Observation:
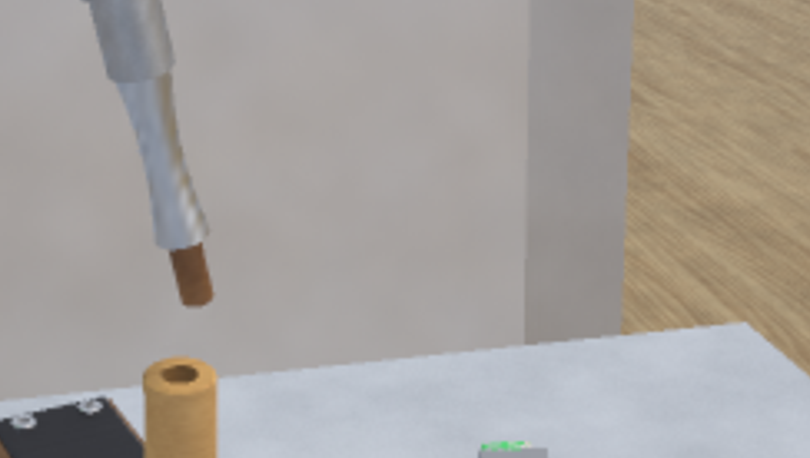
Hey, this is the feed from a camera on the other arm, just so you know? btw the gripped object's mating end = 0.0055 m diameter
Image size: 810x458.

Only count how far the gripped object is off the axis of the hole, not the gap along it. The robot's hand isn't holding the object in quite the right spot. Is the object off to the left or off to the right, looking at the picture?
It's off to the right.
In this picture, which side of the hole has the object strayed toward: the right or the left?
It has strayed toward the right.
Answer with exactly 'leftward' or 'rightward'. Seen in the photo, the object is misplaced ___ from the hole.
rightward
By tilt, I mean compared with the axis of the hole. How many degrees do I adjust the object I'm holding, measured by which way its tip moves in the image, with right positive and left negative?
-12°
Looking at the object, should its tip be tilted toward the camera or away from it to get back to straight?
toward
